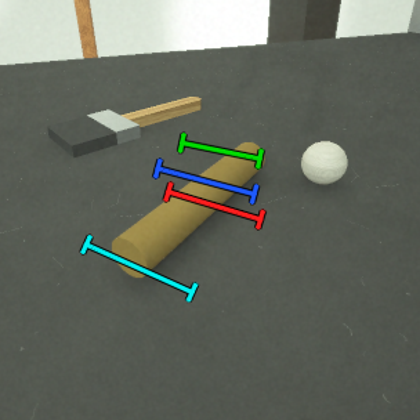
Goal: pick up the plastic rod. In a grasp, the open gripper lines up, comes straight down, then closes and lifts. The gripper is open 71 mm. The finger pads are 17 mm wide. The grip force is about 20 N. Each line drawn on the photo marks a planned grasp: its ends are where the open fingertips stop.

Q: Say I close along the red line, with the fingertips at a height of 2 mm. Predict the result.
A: It's held firmly, and lifts cleanly.
